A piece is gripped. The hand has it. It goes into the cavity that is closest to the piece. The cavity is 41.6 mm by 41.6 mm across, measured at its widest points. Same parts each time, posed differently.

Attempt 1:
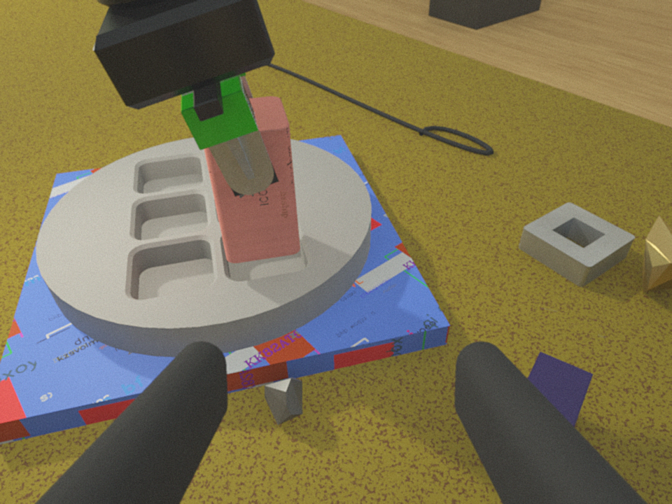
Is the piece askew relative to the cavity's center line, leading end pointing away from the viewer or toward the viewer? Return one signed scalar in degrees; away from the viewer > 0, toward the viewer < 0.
-1.2

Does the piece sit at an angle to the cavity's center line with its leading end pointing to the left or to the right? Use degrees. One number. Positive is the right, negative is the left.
0.1

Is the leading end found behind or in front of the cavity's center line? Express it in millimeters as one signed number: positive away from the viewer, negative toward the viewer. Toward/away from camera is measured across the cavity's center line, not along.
-1.9
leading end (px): (261, 237)
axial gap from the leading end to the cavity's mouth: 9.2 mm

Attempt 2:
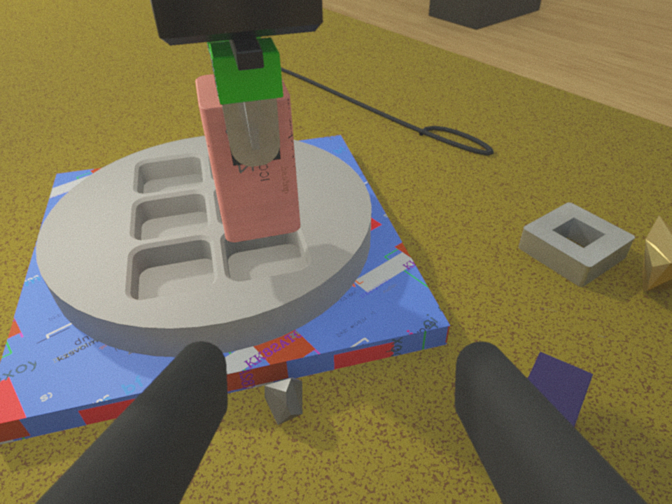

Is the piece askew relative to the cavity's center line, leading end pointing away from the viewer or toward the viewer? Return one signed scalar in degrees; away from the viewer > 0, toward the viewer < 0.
0.0

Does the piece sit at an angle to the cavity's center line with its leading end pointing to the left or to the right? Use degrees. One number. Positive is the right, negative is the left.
0.0

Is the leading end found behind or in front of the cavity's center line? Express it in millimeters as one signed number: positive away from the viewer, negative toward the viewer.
0.0
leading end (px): (259, 216)
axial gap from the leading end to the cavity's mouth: 21.7 mm

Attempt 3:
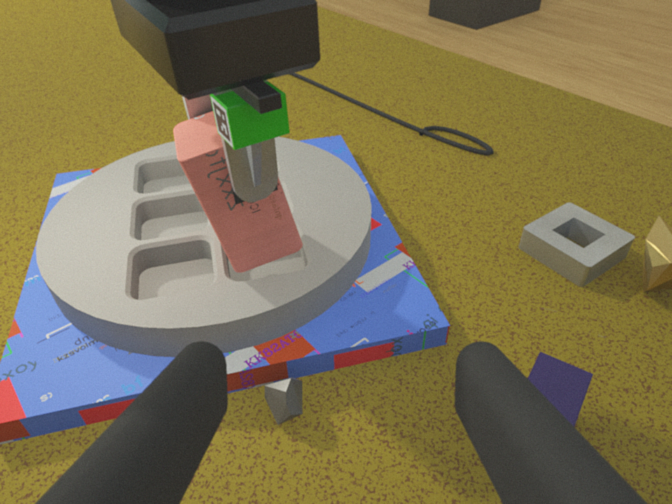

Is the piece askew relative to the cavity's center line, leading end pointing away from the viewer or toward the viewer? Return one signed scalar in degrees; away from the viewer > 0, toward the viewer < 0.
1.1

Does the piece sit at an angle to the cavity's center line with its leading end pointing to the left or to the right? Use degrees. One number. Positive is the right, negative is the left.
11.8

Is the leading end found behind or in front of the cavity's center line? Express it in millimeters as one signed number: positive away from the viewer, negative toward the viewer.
-1.4
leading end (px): (263, 241)
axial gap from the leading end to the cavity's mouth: 6.6 mm

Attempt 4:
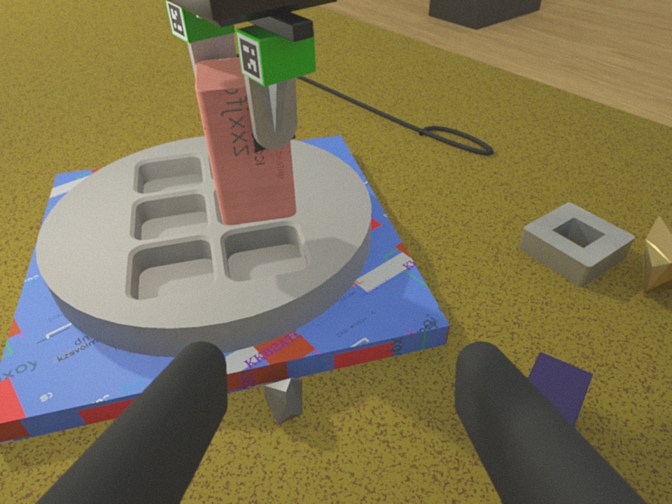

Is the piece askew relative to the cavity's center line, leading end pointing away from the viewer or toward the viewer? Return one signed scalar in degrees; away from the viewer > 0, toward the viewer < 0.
0.0

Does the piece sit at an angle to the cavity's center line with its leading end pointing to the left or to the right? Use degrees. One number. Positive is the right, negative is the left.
0.0

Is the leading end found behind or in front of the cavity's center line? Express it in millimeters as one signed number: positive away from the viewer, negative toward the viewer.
9.0
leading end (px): (257, 201)
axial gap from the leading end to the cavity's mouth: 25.1 mm

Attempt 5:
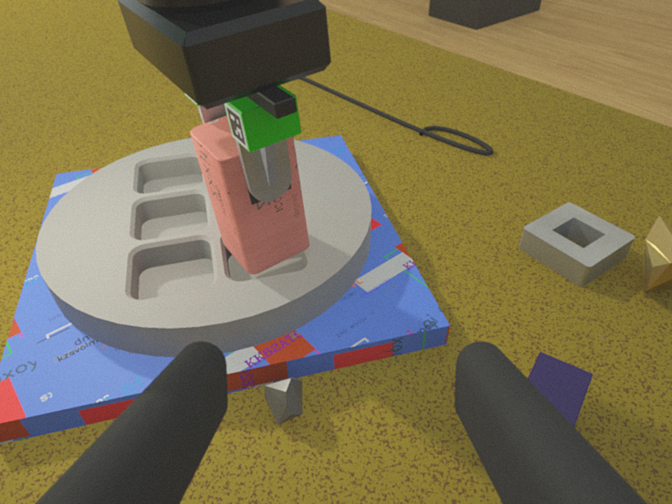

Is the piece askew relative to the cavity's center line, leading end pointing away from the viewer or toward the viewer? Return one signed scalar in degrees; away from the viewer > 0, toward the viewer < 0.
2.0

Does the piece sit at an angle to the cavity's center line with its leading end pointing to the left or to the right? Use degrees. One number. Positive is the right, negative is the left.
3.6

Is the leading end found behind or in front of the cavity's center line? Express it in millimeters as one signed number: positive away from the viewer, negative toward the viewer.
2.5
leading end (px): (266, 243)
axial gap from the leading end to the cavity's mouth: 1.5 mm

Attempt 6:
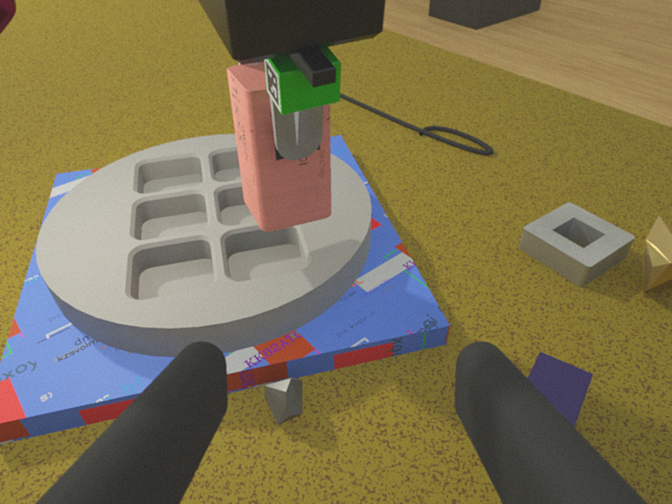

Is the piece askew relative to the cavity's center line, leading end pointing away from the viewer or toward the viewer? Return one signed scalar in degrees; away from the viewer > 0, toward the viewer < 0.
-3.2

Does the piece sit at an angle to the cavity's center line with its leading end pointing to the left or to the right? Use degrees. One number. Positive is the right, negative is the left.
-1.3

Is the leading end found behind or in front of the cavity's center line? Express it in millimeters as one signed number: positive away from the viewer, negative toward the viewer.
1.2
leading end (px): (287, 207)
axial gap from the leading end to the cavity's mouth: 24.7 mm

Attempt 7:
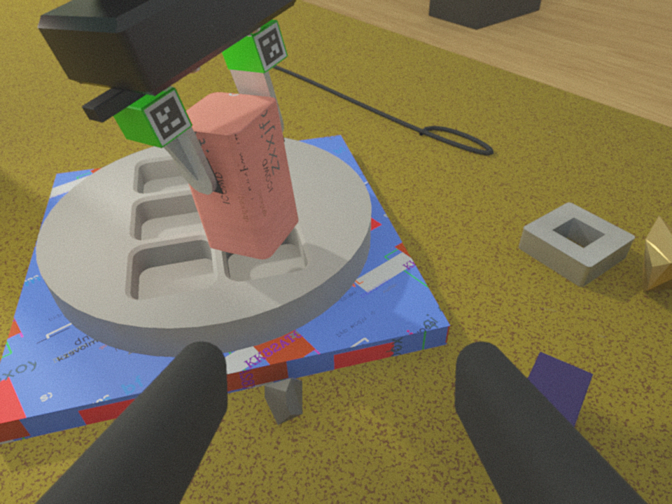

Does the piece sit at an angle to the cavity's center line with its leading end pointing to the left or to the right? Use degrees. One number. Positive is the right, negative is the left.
4.7

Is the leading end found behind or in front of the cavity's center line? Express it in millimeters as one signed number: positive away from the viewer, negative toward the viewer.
1.0
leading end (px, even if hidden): (255, 232)
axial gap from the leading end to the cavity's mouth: 10.9 mm

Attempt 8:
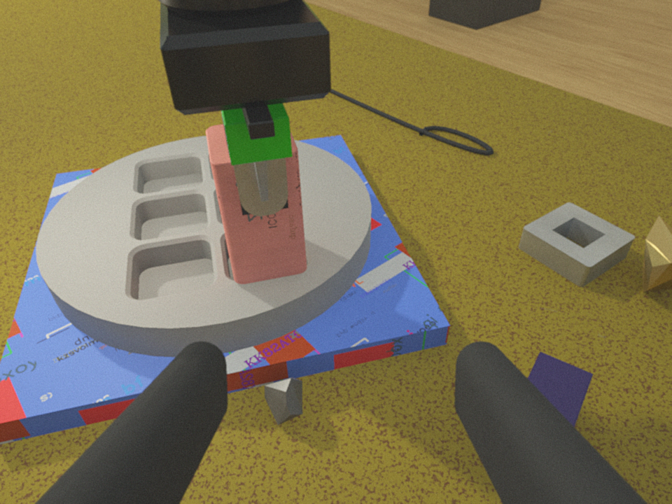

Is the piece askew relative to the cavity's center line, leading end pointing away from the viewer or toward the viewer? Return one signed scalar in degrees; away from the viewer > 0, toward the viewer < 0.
0.0

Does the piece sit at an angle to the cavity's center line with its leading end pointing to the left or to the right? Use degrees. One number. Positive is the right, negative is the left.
0.0

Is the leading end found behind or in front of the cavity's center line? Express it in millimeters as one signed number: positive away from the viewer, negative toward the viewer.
-8.1
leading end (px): (266, 256)
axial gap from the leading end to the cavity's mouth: 1.1 mm
